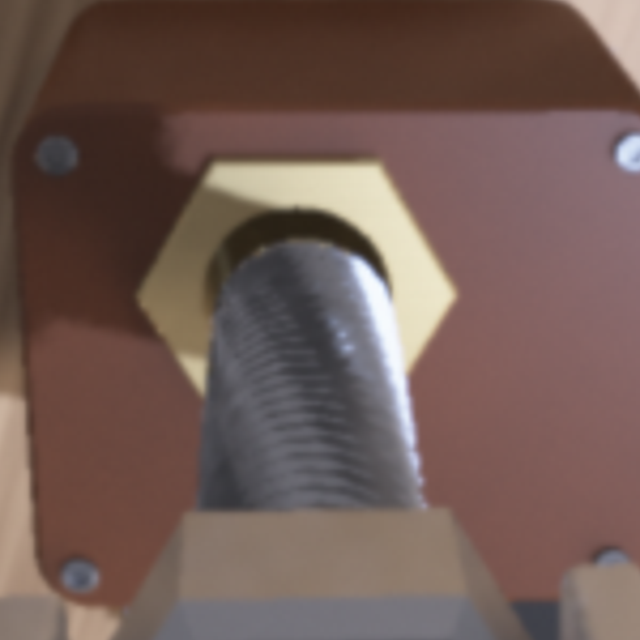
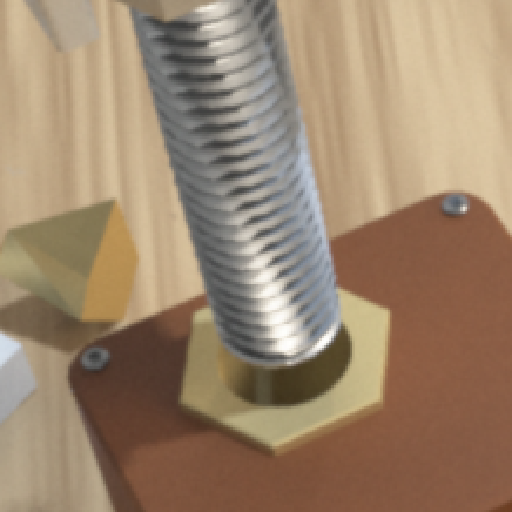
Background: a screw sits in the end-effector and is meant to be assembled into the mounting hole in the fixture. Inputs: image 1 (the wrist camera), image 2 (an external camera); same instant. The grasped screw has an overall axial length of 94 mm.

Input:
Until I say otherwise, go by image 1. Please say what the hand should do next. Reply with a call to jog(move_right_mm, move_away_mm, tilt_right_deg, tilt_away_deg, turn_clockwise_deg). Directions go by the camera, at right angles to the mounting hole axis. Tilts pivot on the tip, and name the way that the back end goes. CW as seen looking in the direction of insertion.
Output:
jog(-0.3, -0.2, 0, 0, 0)
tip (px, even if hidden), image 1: (301, 323)
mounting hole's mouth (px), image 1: (297, 297)
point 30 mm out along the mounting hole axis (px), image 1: (301, 398)
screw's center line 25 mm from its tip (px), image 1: (305, 412)
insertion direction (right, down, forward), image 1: [-0.06, -0.36, 0.93]
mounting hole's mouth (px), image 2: (284, 354)
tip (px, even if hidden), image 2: (279, 321)
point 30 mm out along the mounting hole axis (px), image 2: (253, 225)
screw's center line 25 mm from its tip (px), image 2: (252, 211)
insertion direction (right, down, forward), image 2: [0.05, 0.58, 0.81]
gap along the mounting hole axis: 8 mm
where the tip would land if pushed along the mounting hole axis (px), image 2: (287, 354)
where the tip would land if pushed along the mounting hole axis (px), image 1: (300, 298)
